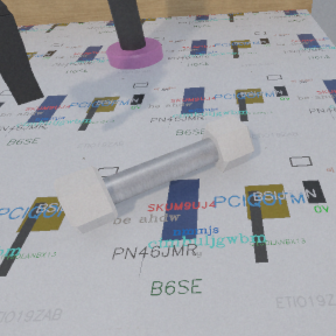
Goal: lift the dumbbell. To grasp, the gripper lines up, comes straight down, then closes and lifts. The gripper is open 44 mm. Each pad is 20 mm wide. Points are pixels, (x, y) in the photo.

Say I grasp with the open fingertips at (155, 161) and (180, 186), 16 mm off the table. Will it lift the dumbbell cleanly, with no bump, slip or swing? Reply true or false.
true
